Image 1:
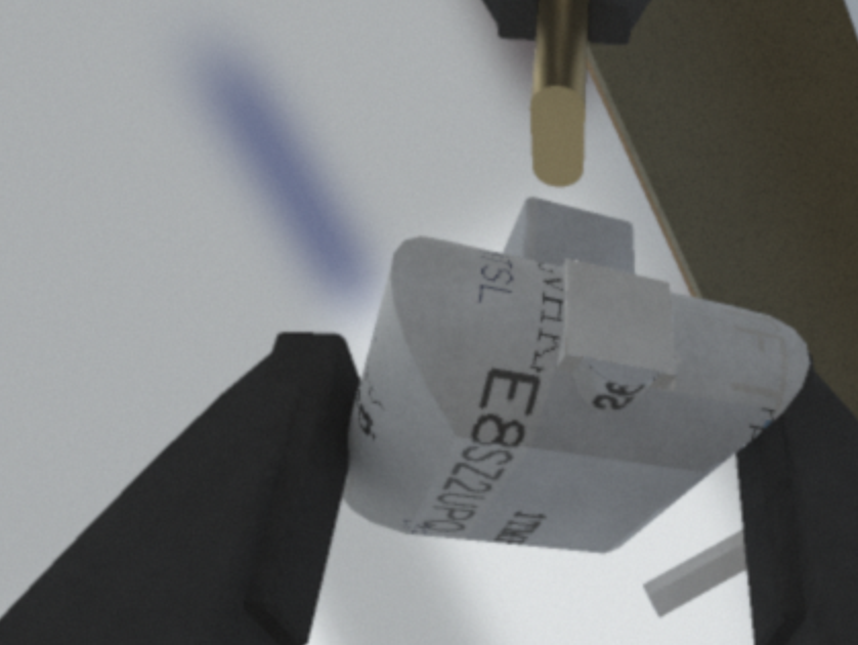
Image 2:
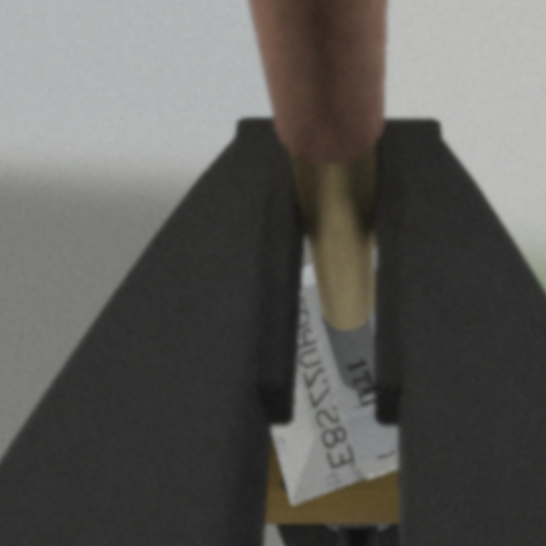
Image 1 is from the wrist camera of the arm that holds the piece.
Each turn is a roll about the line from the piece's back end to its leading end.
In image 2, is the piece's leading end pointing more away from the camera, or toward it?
Toward

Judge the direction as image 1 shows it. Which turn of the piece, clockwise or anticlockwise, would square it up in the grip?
Anticlockwise

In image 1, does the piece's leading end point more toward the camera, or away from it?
Away
